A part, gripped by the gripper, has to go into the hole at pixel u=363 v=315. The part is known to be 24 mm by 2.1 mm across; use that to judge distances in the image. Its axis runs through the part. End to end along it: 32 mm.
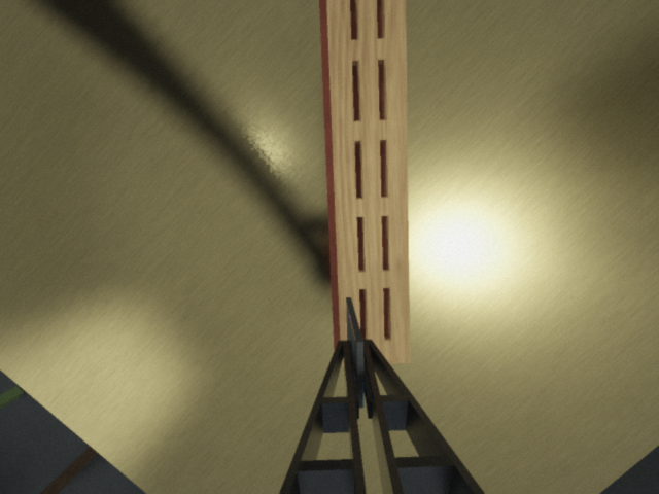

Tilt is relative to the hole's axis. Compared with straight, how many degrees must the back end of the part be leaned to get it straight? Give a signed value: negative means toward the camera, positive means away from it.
-8.1°

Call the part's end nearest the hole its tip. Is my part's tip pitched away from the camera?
No.

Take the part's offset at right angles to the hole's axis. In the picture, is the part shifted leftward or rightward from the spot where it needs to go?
It's shifted leftward.
